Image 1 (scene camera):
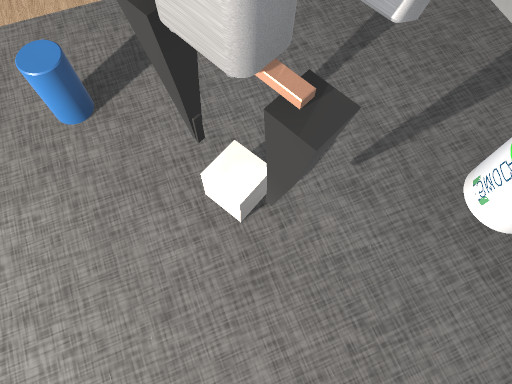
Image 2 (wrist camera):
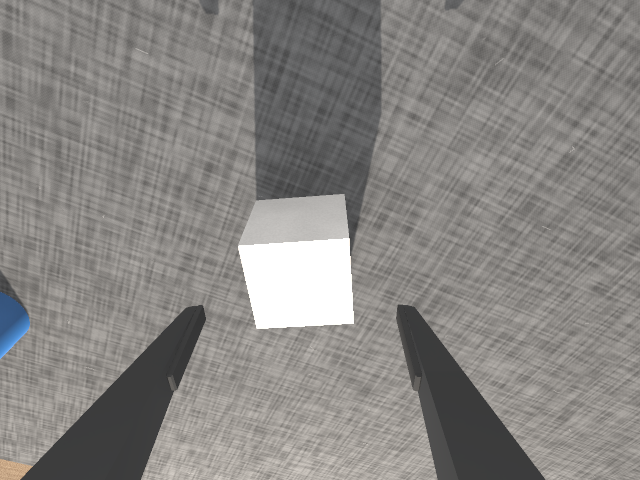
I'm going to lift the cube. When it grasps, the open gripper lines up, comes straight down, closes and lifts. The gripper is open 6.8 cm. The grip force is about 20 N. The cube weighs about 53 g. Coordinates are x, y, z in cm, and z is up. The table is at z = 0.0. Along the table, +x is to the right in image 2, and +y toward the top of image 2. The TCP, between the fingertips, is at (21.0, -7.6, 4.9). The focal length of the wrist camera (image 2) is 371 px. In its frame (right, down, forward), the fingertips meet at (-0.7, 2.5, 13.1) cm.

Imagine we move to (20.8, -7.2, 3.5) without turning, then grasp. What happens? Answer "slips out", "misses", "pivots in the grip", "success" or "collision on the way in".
success

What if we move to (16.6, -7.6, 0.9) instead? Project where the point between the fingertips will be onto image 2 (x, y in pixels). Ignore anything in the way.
(207, 251)

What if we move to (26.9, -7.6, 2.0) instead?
(445, 267)
